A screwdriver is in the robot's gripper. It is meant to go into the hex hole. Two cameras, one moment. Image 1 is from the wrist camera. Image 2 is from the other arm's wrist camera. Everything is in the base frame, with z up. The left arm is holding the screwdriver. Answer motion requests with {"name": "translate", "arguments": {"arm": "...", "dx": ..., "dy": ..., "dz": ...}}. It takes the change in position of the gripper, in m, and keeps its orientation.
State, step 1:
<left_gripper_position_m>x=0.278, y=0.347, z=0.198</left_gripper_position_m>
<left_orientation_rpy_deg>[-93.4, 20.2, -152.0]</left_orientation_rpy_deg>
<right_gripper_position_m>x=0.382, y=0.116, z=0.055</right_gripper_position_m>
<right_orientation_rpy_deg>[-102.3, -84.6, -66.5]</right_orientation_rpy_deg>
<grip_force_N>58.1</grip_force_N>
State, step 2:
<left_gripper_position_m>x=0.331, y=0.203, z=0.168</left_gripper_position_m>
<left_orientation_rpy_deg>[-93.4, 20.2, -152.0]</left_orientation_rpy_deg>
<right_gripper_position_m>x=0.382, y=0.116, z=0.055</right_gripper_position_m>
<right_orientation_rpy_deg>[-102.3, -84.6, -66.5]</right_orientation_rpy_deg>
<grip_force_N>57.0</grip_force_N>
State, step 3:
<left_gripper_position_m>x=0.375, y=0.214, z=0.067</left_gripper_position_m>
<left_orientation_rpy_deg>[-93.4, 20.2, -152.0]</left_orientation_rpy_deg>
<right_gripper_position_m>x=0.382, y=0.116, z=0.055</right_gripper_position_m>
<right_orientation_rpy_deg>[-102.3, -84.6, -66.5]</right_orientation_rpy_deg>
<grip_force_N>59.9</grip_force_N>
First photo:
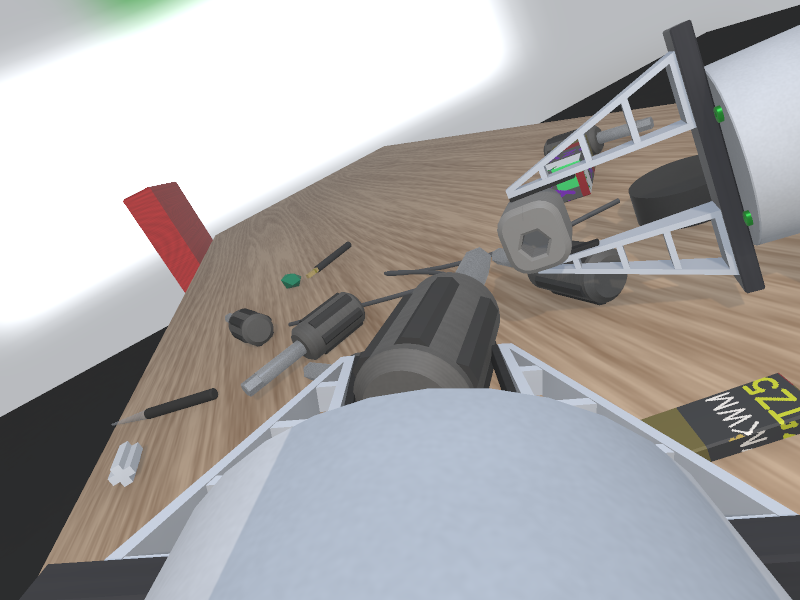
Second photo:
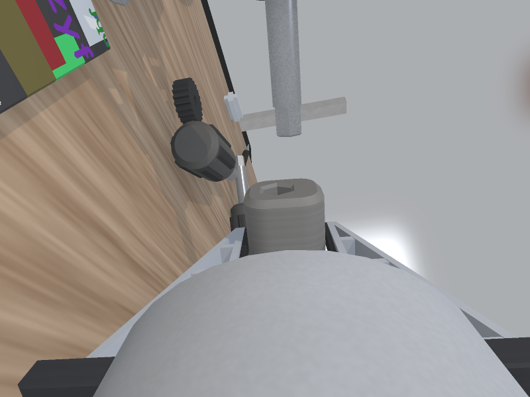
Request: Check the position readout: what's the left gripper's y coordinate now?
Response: 0.214

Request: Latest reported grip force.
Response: 59.9 N
